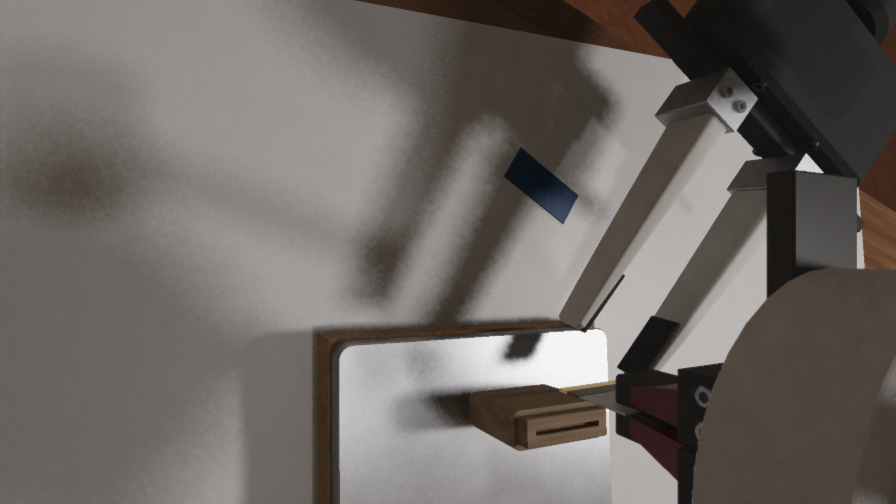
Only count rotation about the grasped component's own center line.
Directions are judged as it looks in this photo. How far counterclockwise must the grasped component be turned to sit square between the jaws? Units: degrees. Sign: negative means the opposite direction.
0.0
